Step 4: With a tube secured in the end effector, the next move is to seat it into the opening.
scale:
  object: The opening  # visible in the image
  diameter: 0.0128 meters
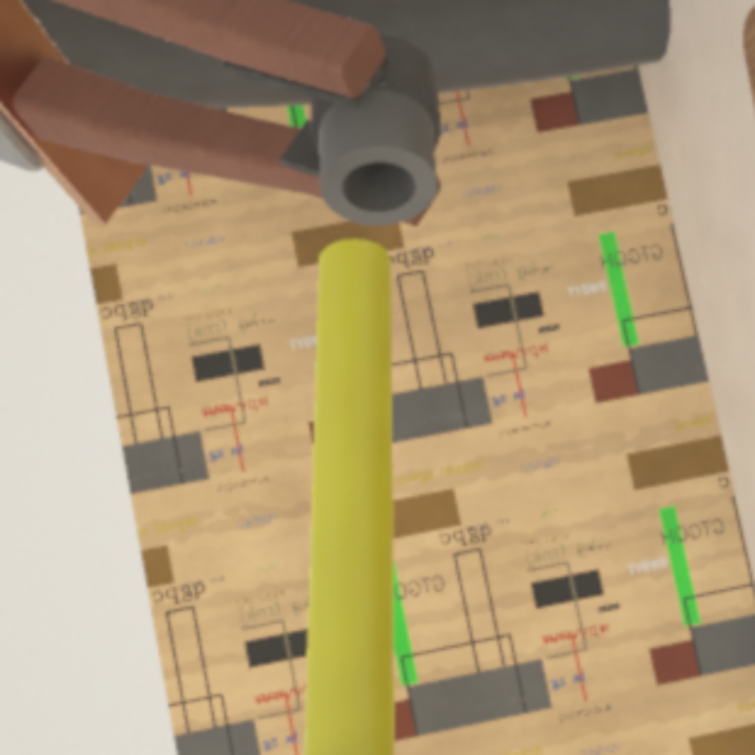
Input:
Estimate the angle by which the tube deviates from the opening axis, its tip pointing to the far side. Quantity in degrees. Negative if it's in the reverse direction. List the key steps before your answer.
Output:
If it were straight, the tube would be seen about 53° from end-on
It's seen about 53° from end-on
Its back end leans 53 - 53 = 0°
Final answer: 0
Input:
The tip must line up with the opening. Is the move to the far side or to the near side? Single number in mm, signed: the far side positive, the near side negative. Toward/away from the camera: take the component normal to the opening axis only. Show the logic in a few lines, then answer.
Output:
Tip at (355, 262), opening at (379, 187)
Gap along the axis ≈ 17.4 mm
Pushed straight in, it lands at (352, 179)
Its miss has a component of 9.0 px to the near side
Scale that way ≈ 3.97 px/mm
Offset = 9.0 / 3.97 = 2.3 mm
Final answer: +2.3
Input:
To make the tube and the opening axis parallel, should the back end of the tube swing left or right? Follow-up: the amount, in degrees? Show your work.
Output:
Tip at (355, 262)
50 mm back along its center line: (351, 544)
If it were straight, that would be at (365, 543)
The difference has a component of 13.1 px left
At about 6.97 px/mm, that's 13.1 / 6.97 = 1.9 mm
Its back end leans asin(1.9 / 50) = 2° that way, so its tip points right
Final answer: 2° right
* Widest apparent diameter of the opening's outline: 74 px
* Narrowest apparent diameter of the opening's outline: 50 px
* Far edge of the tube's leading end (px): (356, 283)
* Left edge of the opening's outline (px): (342, 188)
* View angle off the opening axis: 49°
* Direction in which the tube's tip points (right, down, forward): [-0.02, -0.90, 0.44]
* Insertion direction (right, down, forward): [-0.06, -0.90, 0.44]
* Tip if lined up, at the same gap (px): (382, 269)
